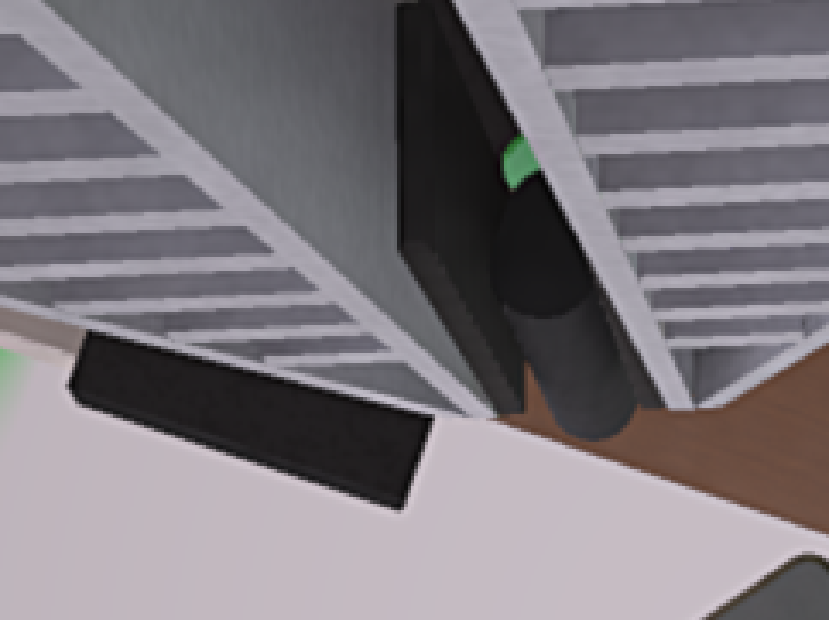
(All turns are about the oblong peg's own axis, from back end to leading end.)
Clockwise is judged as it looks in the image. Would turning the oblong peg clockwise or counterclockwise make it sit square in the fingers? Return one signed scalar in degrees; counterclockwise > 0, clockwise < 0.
19
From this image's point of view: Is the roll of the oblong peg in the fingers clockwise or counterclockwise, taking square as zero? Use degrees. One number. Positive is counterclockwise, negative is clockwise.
-19
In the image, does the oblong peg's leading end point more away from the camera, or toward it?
Away
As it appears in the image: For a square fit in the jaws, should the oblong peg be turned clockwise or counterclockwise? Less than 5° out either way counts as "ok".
Counterclockwise
